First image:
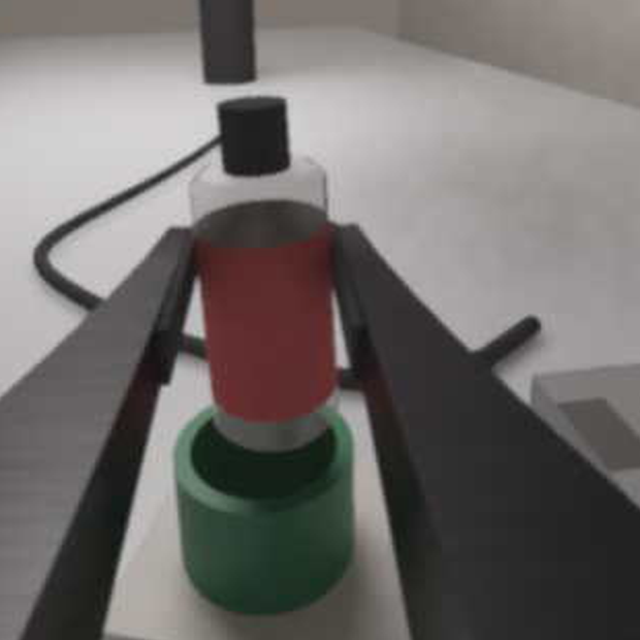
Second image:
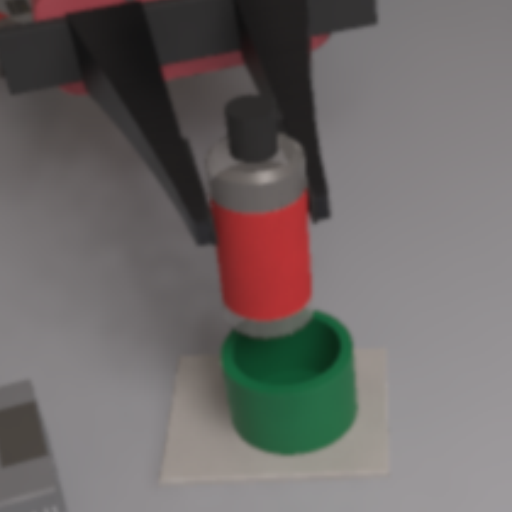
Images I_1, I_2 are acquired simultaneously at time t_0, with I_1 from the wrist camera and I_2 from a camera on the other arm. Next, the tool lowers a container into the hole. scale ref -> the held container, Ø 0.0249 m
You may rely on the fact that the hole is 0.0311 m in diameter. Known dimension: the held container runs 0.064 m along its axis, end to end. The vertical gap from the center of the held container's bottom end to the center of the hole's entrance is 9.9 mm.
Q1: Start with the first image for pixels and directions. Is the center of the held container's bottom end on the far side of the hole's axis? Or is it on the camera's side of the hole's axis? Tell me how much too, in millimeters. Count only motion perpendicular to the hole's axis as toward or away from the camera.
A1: Camera's side, 4.3 mm
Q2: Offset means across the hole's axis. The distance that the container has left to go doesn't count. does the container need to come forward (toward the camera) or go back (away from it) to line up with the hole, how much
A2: back, 4.3 mm
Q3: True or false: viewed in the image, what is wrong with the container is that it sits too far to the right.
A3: True
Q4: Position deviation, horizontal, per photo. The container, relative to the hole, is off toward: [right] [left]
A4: Right
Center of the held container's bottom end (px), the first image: (277, 415)
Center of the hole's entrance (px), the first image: (264, 443)
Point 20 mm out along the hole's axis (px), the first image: (259, 359)
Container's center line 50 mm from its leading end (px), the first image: (257, 177)
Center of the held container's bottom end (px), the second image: (269, 314)
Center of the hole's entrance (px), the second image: (286, 348)
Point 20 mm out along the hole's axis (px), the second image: (279, 292)
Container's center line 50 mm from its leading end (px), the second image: (254, 157)
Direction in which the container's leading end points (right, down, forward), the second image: [0.00, 0.72, 0.69]
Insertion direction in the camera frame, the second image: [0.03, 0.71, 0.70]
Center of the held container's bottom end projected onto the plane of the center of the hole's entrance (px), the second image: (273, 341)
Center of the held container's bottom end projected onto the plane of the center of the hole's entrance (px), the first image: (278, 457)
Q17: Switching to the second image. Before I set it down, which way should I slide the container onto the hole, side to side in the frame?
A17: Right
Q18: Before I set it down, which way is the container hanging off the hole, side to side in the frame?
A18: Left
